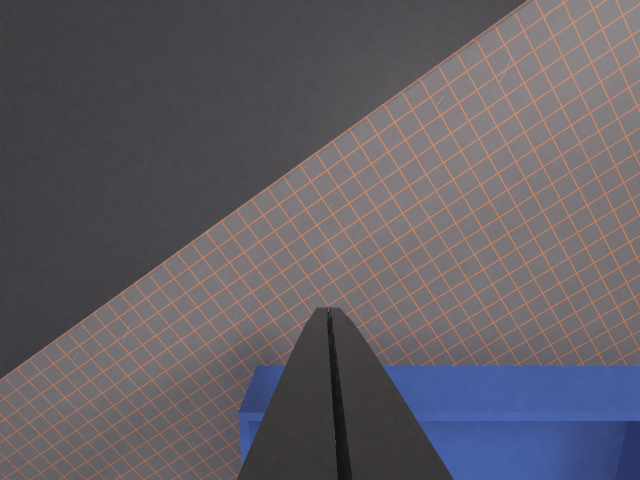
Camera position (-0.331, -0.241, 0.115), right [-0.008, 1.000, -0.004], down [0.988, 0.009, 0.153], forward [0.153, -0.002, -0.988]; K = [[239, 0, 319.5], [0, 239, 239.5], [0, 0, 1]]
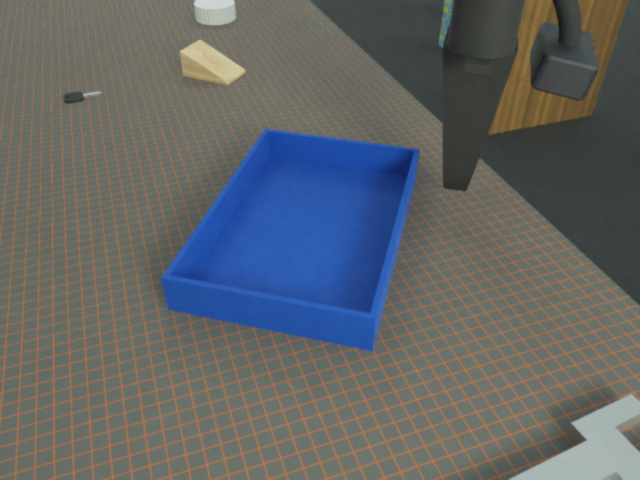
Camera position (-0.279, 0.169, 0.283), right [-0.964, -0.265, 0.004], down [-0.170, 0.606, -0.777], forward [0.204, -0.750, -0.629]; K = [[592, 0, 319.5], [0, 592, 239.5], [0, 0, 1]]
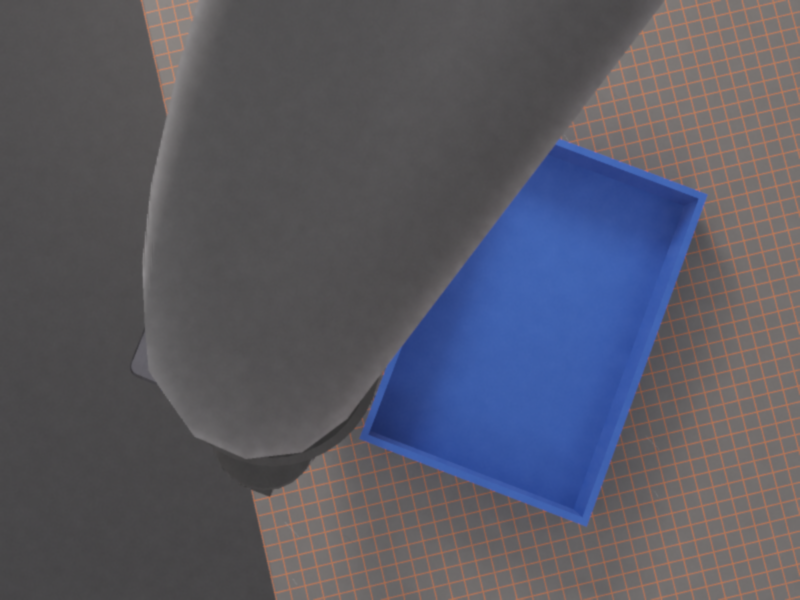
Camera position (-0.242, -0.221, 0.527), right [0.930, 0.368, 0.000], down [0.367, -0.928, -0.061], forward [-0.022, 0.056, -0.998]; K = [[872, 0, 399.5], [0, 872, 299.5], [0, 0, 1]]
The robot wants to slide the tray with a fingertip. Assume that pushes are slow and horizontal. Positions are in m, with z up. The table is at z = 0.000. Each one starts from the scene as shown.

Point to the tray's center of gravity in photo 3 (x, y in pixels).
(529, 317)

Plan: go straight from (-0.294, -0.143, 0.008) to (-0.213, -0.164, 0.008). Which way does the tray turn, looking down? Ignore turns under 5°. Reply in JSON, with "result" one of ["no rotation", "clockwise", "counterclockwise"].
{"result": "no rotation"}

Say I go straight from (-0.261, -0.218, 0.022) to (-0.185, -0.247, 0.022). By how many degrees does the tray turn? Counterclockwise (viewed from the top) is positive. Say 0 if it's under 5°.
30

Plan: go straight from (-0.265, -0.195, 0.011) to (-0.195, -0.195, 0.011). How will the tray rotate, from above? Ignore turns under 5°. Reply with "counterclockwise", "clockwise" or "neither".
counterclockwise

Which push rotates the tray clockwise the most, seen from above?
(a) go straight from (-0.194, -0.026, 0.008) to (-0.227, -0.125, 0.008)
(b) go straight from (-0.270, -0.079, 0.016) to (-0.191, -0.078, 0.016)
(b)

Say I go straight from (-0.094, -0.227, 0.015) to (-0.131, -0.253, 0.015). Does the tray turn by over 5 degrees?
Yes.

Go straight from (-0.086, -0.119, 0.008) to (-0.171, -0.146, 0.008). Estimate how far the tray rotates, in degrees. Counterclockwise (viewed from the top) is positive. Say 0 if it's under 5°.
14
